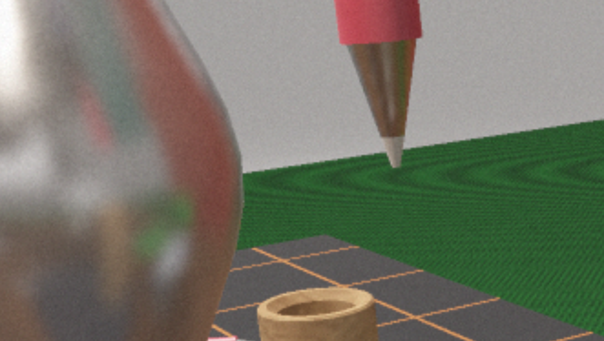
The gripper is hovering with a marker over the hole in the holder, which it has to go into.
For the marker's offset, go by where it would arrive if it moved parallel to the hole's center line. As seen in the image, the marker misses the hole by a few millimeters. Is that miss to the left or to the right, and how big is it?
To the right, 15 mm
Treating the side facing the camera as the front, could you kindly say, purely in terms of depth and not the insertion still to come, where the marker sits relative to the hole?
In front of it
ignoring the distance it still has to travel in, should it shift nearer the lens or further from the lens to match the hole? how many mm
further from the lens, 6 mm
